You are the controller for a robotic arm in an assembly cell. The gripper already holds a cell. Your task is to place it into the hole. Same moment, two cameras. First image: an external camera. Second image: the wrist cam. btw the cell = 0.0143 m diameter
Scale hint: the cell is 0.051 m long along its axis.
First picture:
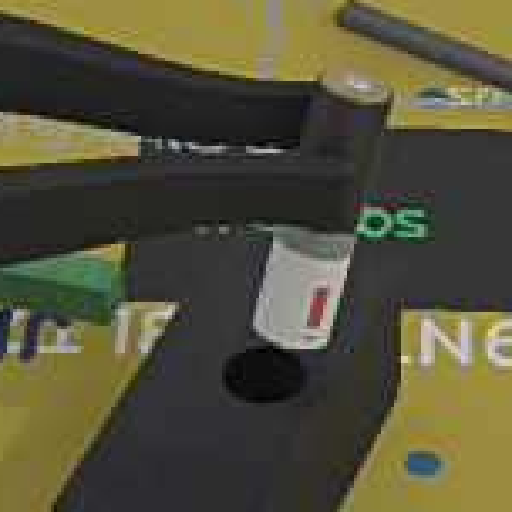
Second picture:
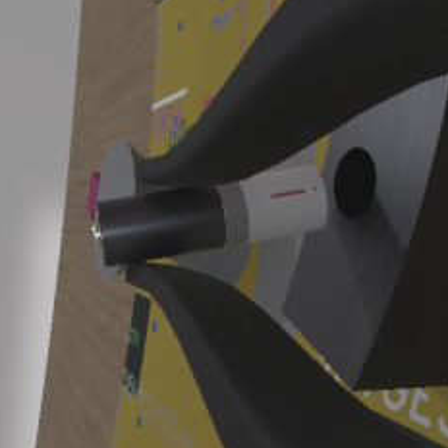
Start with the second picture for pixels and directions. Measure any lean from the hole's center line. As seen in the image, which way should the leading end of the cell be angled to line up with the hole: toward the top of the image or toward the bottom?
bottom
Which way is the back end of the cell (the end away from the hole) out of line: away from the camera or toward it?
Away from the camera
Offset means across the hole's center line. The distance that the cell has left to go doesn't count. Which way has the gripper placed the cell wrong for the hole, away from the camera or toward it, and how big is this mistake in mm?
Away from the camera, 4 mm.
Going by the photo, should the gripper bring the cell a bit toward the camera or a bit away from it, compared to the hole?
A bit toward the camera, 4 mm.
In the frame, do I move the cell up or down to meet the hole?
up
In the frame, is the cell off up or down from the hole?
down
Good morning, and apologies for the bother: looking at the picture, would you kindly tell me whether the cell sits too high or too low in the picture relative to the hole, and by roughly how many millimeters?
Too low, by 5 mm
